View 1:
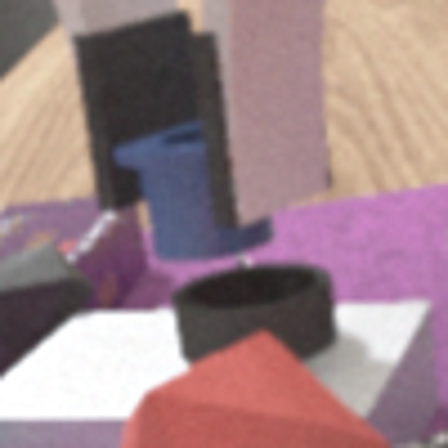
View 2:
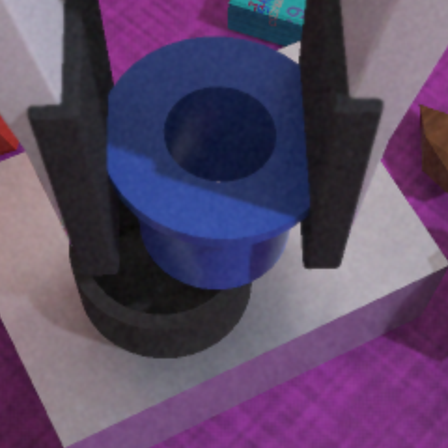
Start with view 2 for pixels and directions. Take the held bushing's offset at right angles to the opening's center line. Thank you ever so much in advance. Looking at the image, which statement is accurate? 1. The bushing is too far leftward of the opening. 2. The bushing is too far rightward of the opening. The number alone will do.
2
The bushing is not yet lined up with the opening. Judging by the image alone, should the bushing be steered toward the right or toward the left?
Toward the left
